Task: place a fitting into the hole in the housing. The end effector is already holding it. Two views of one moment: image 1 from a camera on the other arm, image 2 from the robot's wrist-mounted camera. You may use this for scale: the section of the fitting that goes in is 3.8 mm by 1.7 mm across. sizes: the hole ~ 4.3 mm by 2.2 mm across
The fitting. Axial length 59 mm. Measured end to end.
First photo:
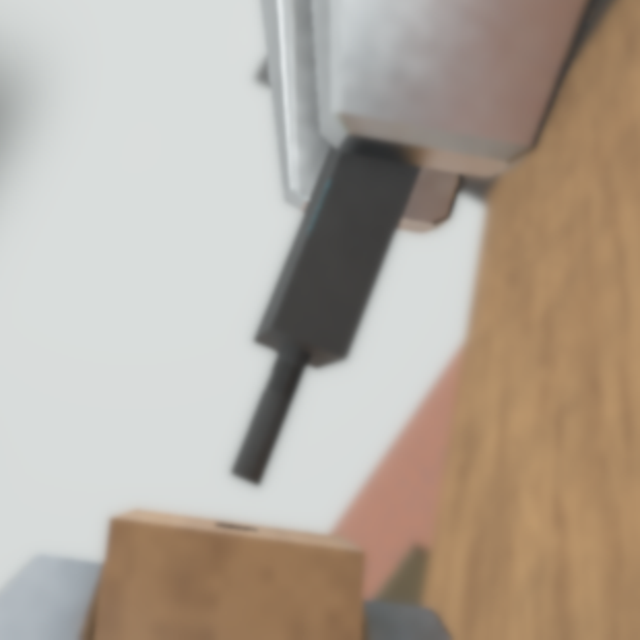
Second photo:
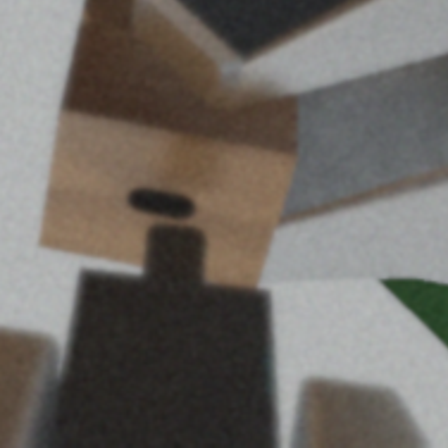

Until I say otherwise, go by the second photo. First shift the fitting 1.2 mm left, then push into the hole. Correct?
No. Tilt the fitting's back end 16° away from the camera, pivoting on its tip. Turn it 5° clockwise, as seen from its back end. Then make that move, and guide it straight in.
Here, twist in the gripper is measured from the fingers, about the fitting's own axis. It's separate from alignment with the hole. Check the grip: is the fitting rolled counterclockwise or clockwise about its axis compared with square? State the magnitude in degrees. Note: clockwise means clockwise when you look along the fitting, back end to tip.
1° counterclockwise
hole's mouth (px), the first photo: (236, 527)
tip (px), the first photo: (243, 481)
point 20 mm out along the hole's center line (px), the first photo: (268, 181)
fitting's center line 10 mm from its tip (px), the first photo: (309, 314)
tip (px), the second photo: (176, 235)
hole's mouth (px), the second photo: (161, 203)
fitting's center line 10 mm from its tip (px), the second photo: (170, 335)
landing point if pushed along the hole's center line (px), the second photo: (179, 205)
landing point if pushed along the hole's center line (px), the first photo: (239, 528)
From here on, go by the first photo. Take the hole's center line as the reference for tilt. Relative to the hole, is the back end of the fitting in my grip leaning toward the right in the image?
Yes
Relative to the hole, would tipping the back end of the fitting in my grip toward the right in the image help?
No
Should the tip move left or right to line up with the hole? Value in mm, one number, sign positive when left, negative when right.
0.2
